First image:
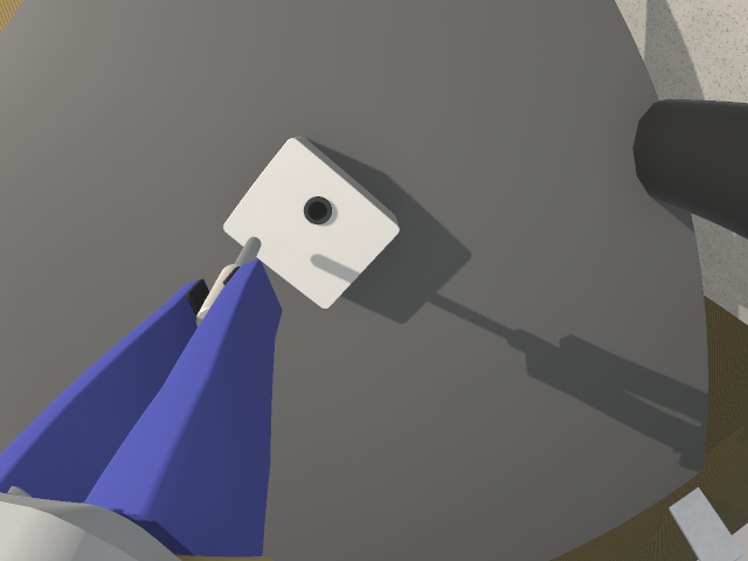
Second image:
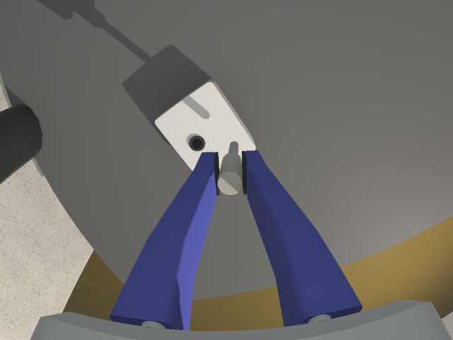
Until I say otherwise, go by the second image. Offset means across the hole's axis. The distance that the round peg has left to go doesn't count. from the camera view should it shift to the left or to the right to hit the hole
to the left
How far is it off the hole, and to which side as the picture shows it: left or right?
34 mm to the right
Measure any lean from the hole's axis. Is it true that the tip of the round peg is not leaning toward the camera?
Yes
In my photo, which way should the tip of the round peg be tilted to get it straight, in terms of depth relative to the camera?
Toward the camera
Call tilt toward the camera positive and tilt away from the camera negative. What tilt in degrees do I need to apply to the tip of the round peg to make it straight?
+4.3°
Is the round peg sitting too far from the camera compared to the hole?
No
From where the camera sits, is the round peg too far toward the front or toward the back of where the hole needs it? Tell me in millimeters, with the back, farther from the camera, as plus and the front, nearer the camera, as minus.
-9 mm
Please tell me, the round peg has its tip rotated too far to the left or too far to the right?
Too far to the right.
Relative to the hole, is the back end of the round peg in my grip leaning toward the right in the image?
No
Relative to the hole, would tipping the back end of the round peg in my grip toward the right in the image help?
Yes
